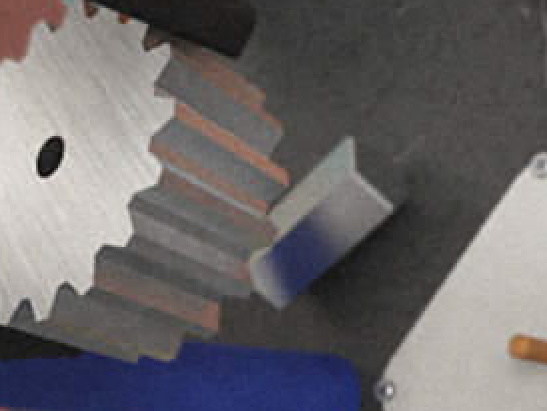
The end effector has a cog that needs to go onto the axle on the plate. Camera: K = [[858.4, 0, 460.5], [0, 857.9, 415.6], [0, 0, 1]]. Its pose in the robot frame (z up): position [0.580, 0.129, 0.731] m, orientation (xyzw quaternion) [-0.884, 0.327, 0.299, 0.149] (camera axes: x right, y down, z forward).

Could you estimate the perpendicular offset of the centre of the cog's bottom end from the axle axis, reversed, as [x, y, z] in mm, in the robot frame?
[-3.9, -7.1, 0.0]
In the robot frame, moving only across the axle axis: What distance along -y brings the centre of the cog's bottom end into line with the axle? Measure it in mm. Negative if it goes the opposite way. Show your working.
Move down in the image ≈ 7.1 mm, along [-0.84, -0.54, 0.00]
Move farther from the camera ≈ -3.8 mm, along [-0.54, 0.84, 0.00]
y: 7.1 × -0.54 + -3.8 × 0.84 = -7.0 mm
=> 7.0
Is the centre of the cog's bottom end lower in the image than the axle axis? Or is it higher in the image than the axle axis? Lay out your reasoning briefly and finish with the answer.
Leading end at [171, 215], axle at [515, 345]
Gap along the axis ≈ 83.5 mm
Pushed straight on, it lands at [510, 310]
Its miss has a component of 32.8 px up in the image
Scale that way ≈ 4.61 px/mm
Offset = 32.8 / 4.61 = 7.1 mm
=> Higher
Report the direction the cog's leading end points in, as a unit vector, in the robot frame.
[-0.19, 0.01, -0.98]
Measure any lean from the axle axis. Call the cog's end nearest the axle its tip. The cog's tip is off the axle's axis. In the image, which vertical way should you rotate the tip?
Up
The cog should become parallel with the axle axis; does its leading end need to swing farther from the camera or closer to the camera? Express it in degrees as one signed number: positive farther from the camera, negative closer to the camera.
-6
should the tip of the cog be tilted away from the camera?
no
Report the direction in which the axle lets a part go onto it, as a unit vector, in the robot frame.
[0.00, 0.00, -1.00]
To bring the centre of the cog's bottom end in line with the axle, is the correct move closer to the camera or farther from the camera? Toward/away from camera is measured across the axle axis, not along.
Closer
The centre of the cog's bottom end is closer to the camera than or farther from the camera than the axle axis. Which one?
Farther
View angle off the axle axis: 36 deg
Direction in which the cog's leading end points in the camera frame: [0.50, 0.18, 0.85]
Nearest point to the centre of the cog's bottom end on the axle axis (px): [175, 268]
